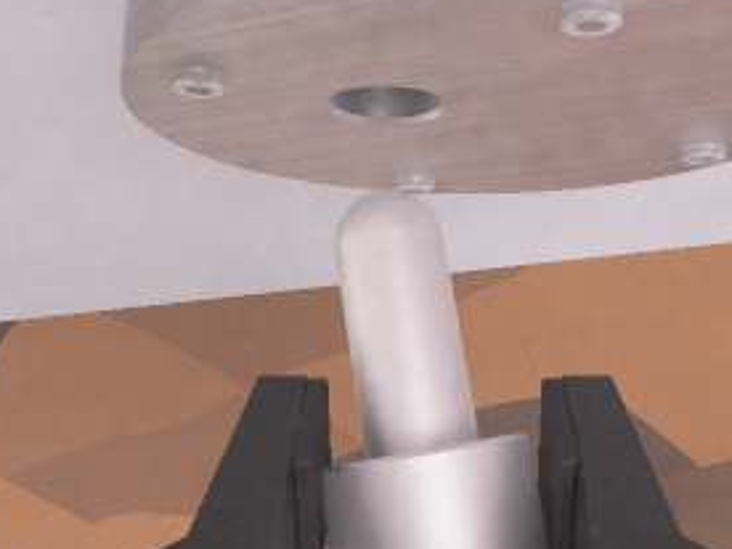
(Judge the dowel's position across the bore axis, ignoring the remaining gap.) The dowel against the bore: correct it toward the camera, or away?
away

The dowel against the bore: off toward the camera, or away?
toward the camera

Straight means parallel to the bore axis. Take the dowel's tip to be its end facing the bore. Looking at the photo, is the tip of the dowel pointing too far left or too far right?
It's pointing too far left.
